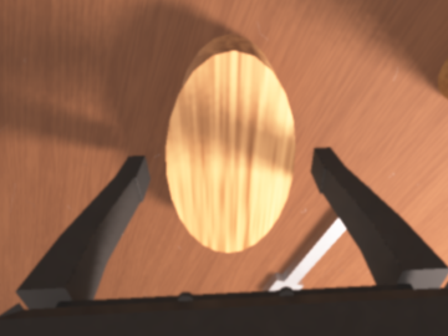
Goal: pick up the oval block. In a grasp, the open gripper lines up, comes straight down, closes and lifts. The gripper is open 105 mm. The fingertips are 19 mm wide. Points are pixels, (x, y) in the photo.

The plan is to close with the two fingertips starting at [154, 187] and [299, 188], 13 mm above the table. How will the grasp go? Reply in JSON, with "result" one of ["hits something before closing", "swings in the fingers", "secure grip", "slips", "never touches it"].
{"result": "secure grip"}
